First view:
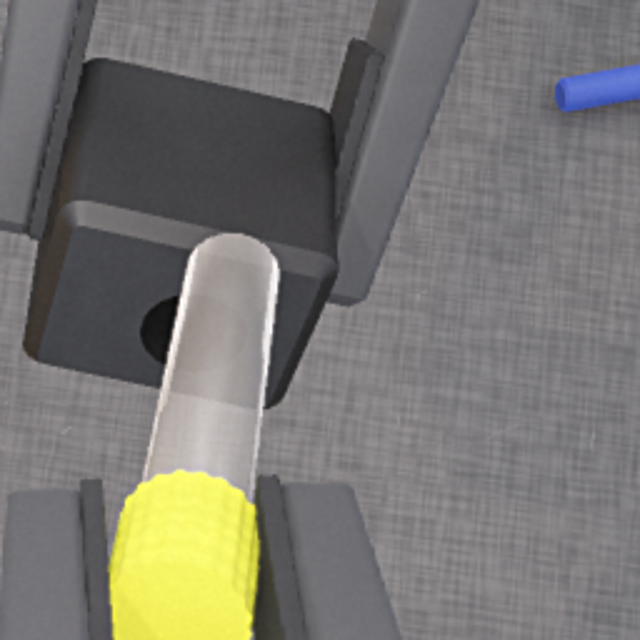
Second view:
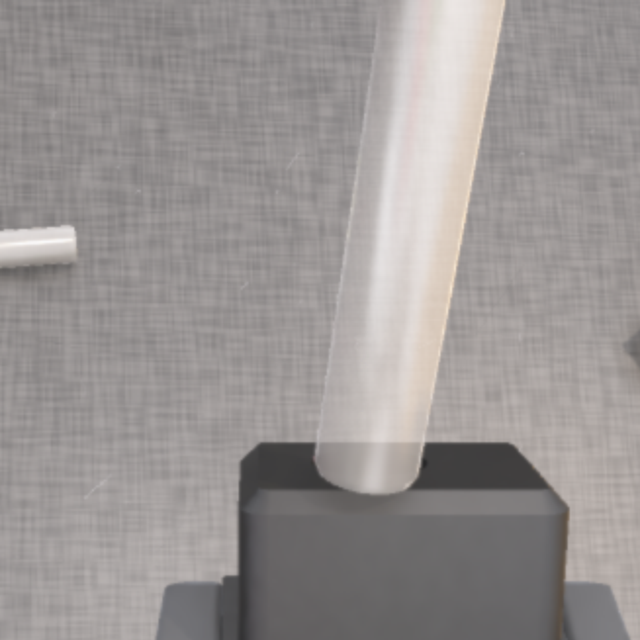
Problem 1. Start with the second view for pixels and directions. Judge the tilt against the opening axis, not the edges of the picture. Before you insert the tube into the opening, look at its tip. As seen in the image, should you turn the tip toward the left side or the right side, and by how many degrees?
The right side, 7 degrees
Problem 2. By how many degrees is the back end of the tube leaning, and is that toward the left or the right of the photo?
7°, toward the right.
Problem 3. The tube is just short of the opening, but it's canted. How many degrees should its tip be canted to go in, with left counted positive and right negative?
-7°
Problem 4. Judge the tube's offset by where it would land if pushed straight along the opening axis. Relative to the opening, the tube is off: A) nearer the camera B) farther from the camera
A
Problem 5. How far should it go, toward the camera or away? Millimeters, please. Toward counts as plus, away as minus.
-12.6 mm
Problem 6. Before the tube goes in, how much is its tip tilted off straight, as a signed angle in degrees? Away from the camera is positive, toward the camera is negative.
+10°
